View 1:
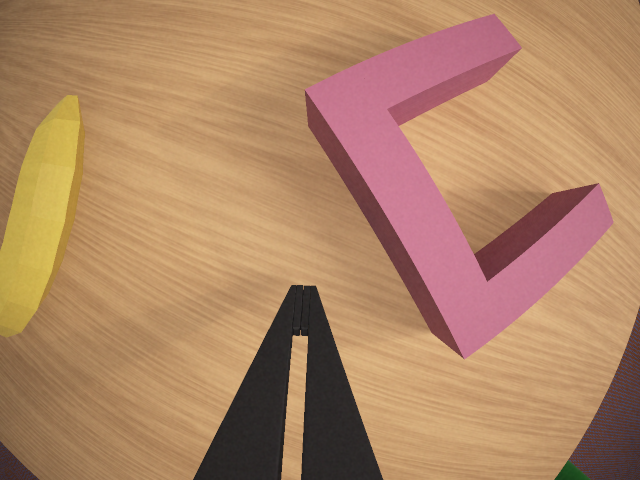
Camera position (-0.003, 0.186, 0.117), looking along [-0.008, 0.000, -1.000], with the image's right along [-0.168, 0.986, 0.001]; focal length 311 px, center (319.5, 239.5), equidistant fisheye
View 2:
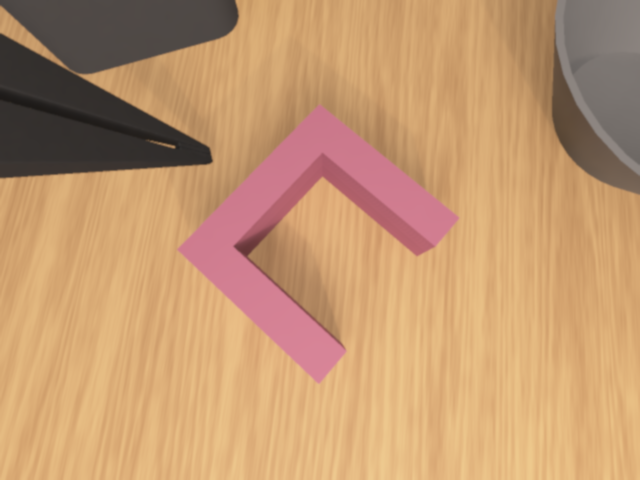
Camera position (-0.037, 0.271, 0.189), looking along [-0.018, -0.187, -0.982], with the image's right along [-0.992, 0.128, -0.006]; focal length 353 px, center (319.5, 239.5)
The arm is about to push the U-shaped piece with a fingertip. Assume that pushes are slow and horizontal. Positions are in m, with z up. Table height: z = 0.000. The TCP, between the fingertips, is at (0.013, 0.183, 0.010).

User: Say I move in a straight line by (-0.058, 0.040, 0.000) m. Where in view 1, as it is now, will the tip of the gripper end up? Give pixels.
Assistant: (437, 150)

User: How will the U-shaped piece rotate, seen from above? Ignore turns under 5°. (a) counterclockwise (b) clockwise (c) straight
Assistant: b

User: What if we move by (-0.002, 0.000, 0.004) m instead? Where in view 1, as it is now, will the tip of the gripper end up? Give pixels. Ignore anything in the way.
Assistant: (304, 284)
